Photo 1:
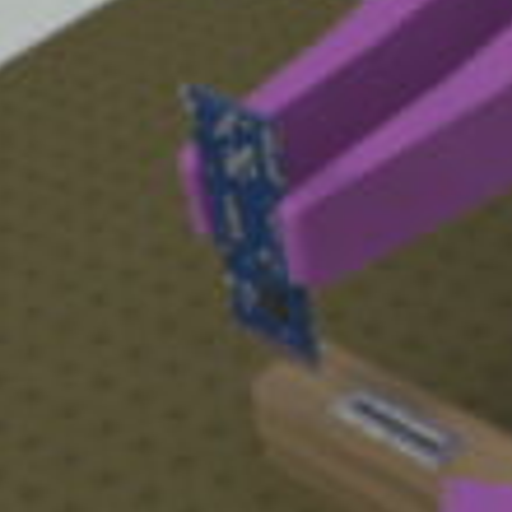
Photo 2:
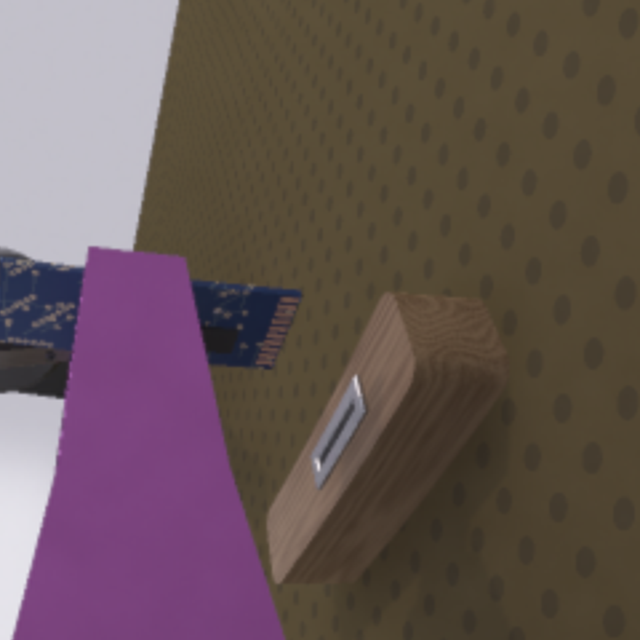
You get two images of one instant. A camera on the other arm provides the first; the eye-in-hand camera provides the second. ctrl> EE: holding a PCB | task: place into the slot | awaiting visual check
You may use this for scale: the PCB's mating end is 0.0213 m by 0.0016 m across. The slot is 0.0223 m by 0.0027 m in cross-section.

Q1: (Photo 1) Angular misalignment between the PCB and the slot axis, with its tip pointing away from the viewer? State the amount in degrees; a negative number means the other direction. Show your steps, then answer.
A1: Tip at (279, 352)
50 mm back along its center line: (233, 133)
If it were straight, that would be at (233, 133)
The difference has a component of 0.0 px away from the viewer
At about 2.98 px/mm, that's 0.0 / 2.98 = 0.0 mm
Its tail end leans asin(0.0 / 50) = 0° that way
So: 0
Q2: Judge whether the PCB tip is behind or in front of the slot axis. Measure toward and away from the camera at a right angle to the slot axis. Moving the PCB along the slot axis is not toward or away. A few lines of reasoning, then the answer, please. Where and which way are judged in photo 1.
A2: Photo 1: tip at (279, 352), slot at (396, 423)
Photo 2: tip at (286, 331), slot at (334, 435)
Let g be the gap along the axis, d the offset away from photo 1's camera, and s the offset to the right in photo 1
s ≈ -20.7 mm
In photo 1 it looks 17.1 mm out along the axis: 0.73 g + 0.69 d + 0.04 s = 17.1
In photo 2 it looks 10.5 mm out along the axis: 0.93 g - 0.37 d + 0.02 s = 10.5
Solving: g = 15.5 mm, d = 9.5 mm
So: behind
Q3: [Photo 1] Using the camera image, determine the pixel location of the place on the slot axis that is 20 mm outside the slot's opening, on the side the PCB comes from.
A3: (386, 349)
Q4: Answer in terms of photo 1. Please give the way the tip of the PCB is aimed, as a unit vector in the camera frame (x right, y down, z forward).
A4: [0.04, 0.72, 0.69]
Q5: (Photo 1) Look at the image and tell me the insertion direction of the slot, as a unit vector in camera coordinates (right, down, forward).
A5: [0.04, 0.72, 0.69]
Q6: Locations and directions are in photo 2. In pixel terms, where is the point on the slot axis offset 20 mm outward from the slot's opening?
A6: (243, 431)
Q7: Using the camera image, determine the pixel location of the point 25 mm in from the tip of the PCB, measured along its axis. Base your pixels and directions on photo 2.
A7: (161, 320)
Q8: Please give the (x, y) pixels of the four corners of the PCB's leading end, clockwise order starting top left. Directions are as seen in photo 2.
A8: (301, 290), (302, 296), (272, 369), (271, 363)
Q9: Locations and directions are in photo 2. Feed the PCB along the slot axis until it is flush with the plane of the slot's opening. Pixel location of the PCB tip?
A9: (359, 336)
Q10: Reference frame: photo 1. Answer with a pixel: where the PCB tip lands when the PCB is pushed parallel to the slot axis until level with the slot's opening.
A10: (291, 409)
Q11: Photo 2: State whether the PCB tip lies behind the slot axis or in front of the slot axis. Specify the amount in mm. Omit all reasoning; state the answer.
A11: 9.6 mm in front
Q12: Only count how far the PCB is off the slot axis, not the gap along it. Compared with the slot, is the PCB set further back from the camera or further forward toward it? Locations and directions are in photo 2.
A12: Further forward
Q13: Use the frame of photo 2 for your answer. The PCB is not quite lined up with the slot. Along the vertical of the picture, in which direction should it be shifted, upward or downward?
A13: Downward
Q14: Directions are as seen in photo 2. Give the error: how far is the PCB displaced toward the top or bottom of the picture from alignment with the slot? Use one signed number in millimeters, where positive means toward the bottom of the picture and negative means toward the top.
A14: -20.7 mm
